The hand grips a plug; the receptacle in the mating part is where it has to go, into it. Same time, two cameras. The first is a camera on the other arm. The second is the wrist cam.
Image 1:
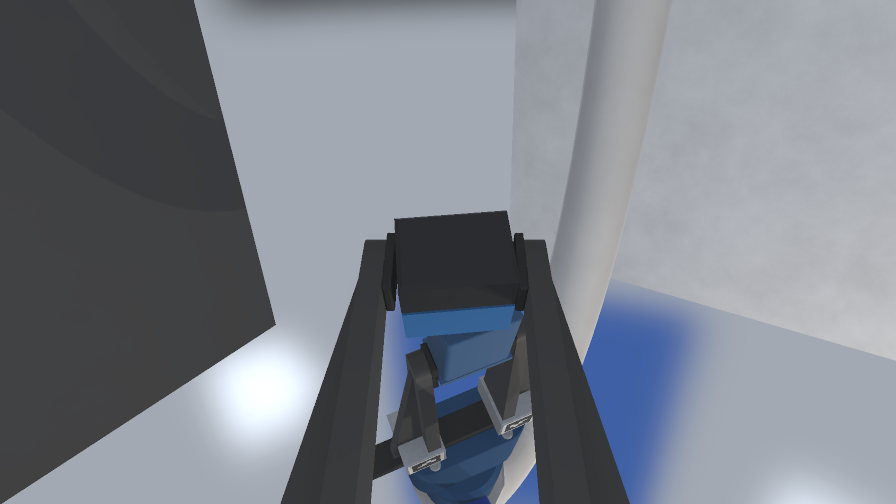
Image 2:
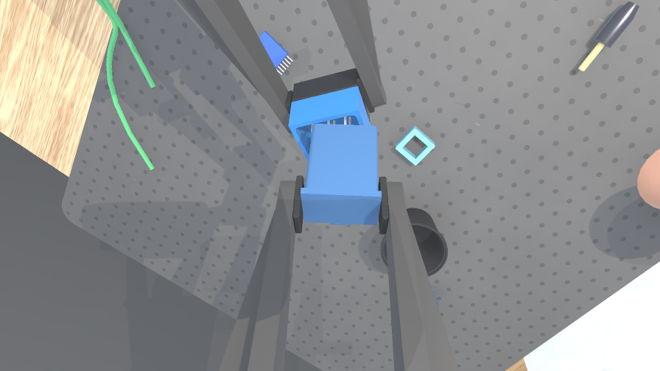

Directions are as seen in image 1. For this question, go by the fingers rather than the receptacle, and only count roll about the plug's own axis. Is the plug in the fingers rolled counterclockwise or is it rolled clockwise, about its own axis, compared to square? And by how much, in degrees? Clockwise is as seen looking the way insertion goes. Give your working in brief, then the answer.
Across its leading end, its midline runs from (436, 321) to (512, 294)
Square in the fingers, that would run from (436, 321) to (512, 294)
So it's rolled about 0°
Answer: 0 degrees

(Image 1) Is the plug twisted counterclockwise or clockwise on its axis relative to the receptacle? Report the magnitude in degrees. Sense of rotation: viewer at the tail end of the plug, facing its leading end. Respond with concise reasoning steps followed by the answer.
Across its leading end, its midline runs from (436, 321) to (512, 294)
Matched to the receptacle, that would run from (433, 310) to (516, 305)
So it's rolled about 17° clockwise
Answer: Clockwise, 17 degrees

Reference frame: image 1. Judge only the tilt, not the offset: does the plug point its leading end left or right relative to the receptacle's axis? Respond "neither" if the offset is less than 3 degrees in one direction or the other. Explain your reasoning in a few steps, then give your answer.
Leading end at (474, 307)
20 mm back along its center line: (469, 338)
If it were straight, that would be at (471, 338)
The difference has a component of 2.9 px left
At about 3.52 px/mm, that's 2.9 / 3.52 = 0.8 mm
Its tail end leans asin(0.8 / 20) = 2° that way, so its leading end points right
Answer: neither
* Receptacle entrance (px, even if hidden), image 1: (454, 299)
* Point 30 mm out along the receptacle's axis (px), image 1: (453, 345)
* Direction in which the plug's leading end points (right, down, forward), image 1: [0.05, -0.52, -0.85]
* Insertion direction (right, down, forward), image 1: [0.01, -0.52, -0.85]
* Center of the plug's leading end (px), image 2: (344, 139)
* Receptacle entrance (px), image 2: (331, 137)
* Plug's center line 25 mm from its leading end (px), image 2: (341, 200)
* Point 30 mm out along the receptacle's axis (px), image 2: (328, 207)
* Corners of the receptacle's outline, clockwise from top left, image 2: (294, 128), (355, 114), (366, 145), (309, 157)
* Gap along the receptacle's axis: 3.7 mm
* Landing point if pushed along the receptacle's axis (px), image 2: (344, 132)
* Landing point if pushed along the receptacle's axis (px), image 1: (475, 301)
